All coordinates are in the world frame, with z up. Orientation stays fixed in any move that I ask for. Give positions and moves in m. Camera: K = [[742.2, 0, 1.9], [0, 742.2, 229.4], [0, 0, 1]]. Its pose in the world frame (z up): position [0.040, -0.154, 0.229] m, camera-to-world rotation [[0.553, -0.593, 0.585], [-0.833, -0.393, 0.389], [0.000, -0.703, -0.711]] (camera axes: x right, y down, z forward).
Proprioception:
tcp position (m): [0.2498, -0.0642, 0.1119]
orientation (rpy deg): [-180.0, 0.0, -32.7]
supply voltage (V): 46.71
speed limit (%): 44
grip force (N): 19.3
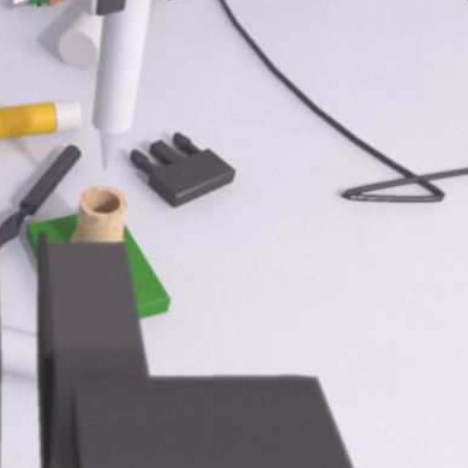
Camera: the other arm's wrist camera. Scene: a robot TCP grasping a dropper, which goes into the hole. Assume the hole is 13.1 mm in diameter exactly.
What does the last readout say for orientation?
[-180.0, 0.0, -32.7]
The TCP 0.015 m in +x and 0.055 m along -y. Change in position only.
[0.0150, -0.0550, 0.0000]
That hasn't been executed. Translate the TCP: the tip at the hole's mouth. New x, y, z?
[0.2334, -0.0722, 0.1107]
